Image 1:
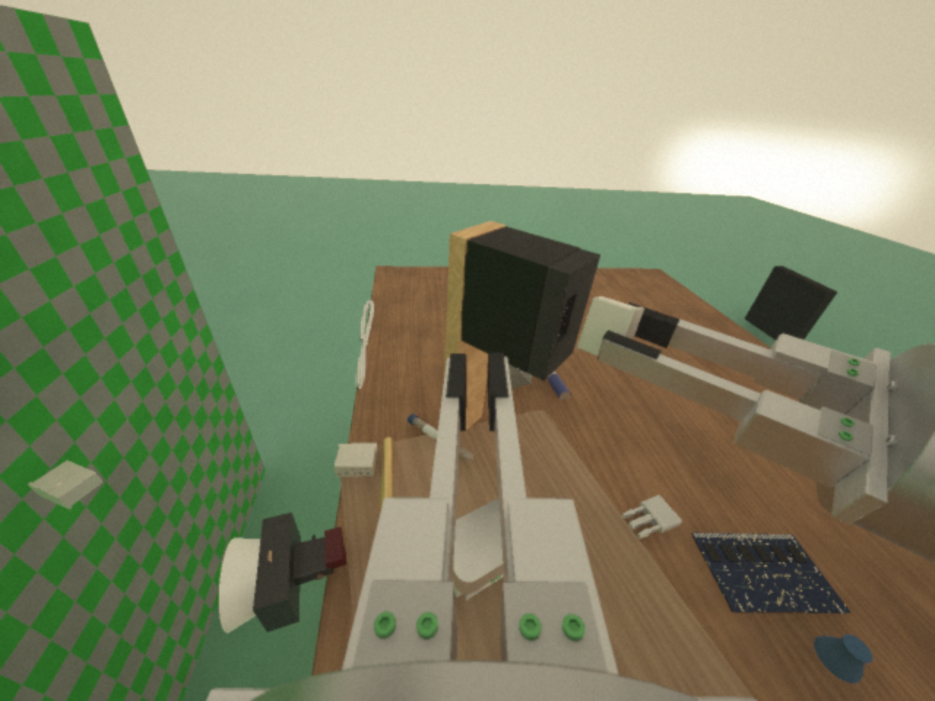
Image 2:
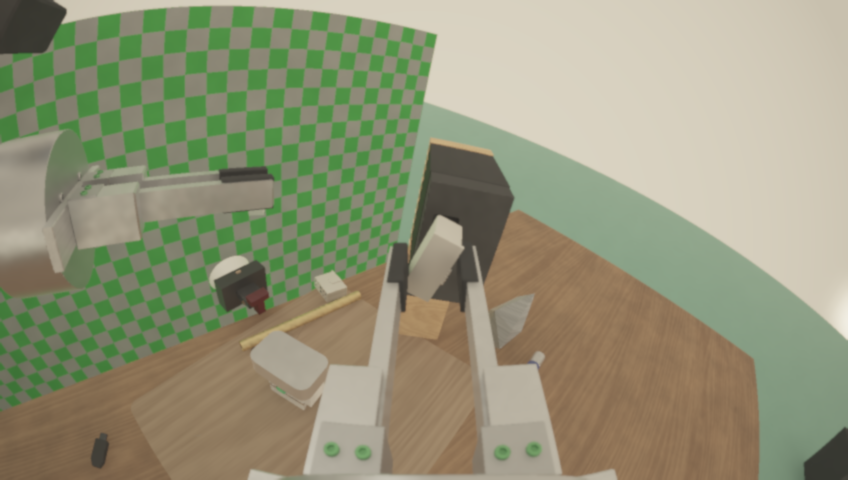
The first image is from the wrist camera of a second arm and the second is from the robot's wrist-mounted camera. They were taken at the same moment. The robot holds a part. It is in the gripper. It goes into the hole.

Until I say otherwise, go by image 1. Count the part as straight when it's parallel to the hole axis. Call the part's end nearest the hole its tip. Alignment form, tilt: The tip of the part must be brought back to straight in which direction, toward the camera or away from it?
The tip must be brought back 8.0° toward the camera.
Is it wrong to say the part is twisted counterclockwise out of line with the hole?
Yes
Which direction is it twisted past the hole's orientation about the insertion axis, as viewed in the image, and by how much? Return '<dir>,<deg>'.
clockwise,15.9
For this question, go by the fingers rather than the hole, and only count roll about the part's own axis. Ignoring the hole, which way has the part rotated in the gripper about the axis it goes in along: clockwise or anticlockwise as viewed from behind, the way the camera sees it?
clockwise
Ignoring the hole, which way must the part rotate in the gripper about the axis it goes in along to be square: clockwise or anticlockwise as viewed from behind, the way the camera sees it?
anticlockwise
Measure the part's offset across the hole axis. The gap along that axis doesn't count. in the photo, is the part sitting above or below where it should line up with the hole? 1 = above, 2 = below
1
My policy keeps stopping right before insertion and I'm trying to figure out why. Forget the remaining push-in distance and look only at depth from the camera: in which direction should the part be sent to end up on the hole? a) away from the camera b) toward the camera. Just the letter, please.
a
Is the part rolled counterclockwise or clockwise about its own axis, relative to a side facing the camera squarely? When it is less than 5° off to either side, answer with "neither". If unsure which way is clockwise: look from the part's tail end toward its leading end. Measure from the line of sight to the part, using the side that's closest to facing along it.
Counterclockwise
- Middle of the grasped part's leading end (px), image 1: [589, 322]
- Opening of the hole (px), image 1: [566, 319]
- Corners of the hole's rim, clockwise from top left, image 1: [566, 300], [577, 292], [565, 335], [555, 344]
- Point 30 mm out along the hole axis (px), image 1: [610, 336]
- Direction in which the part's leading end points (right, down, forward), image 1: [-0.70, -0.38, 0.60]
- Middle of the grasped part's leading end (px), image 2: [435, 245]
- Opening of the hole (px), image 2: [440, 240]
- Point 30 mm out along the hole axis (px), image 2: [442, 271]
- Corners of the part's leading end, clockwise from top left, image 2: [438, 214], [463, 227], [433, 274], [410, 262]
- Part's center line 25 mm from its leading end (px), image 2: [431, 269]
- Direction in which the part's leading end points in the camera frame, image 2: [0.12, -0.43, 0.89]
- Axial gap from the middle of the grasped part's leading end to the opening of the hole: 17 mm
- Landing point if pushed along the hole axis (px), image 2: [435, 229]
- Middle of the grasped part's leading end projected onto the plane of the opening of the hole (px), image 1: [565, 312]
